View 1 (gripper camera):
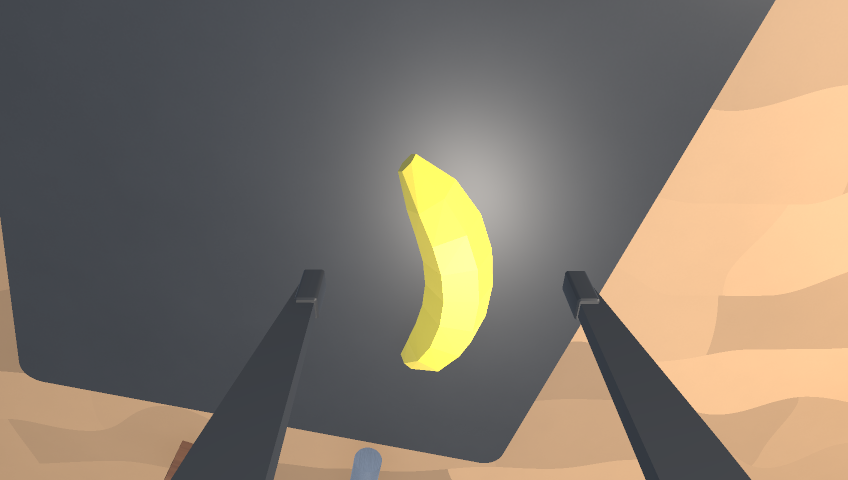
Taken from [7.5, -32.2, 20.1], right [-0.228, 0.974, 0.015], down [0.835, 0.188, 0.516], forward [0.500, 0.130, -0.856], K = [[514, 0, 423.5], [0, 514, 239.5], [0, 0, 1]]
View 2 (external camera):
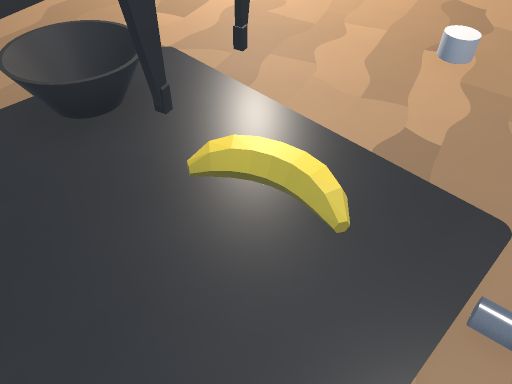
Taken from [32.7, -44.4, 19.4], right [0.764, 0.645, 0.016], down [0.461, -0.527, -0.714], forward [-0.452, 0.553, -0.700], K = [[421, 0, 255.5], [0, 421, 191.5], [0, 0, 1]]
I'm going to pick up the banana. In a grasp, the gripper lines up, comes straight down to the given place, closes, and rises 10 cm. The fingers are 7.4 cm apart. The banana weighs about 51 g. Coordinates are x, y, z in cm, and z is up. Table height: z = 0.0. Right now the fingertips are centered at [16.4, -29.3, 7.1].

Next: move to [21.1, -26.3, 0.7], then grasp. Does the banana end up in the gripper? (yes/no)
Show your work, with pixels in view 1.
Open fingertips: [396, 290] and [553, 290]
Their height above the table: 0.7 cm
Way in: clear.
The fingers overlap it by 1.9 cm from their tips.
Width at the pads: 3.0 cm
Once gripped, the pads press on it head-on.
Weight: about 51 g
Center of mass: [447, 282], 0.9 cm horizontally from the middle of where it's gripped
The pads can hold that.
Answer: yes

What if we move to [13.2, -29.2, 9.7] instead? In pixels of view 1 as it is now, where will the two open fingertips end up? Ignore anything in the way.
[331, 235] and [643, 237]

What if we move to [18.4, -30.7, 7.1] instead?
[274, 318] and [501, 319]
